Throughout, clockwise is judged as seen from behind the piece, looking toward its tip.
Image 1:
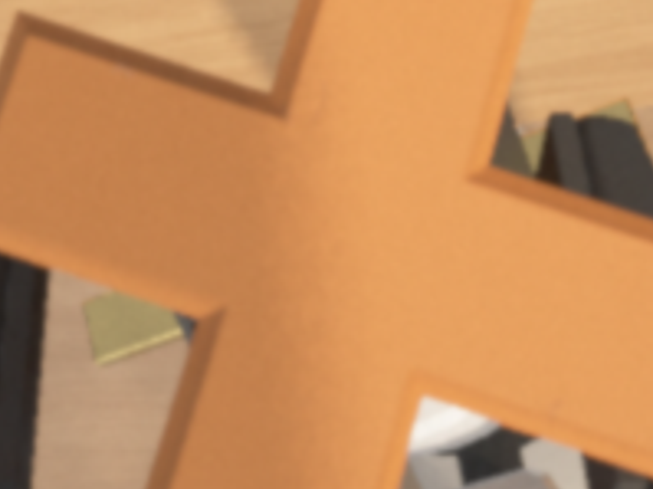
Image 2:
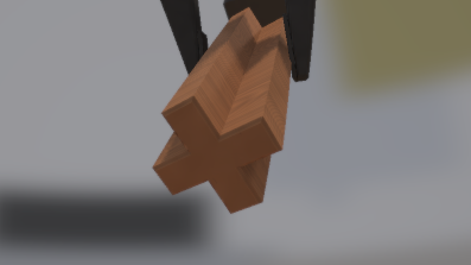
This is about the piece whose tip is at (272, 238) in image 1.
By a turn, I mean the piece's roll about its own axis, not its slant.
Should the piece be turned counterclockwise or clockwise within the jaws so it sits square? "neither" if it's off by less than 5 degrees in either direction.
counterclockwise
